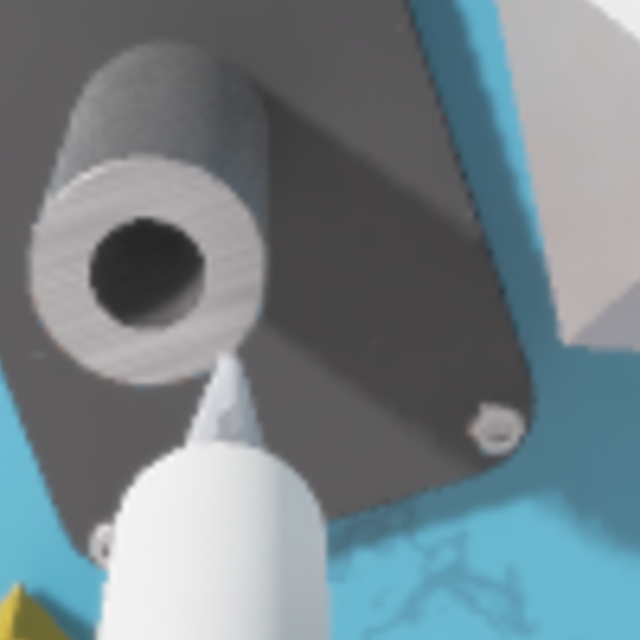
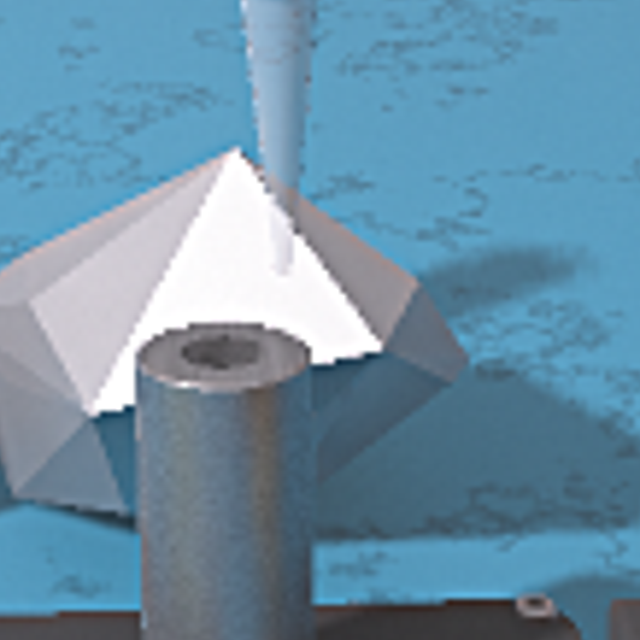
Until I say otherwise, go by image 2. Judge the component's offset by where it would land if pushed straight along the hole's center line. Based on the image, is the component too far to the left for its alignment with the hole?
No
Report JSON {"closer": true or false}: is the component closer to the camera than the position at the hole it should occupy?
{"closer": false}
